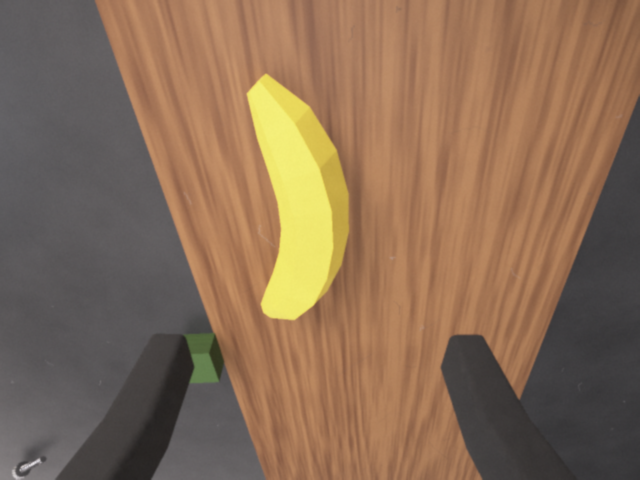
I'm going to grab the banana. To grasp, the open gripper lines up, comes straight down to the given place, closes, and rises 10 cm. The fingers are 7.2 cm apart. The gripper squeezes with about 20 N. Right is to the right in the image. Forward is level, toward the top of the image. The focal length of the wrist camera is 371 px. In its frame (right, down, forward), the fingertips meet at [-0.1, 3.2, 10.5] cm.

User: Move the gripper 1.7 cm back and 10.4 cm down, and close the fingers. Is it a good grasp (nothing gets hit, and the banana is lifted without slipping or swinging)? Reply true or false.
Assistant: true

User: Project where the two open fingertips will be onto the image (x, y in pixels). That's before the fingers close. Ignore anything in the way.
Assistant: [252, 215] and [385, 216]
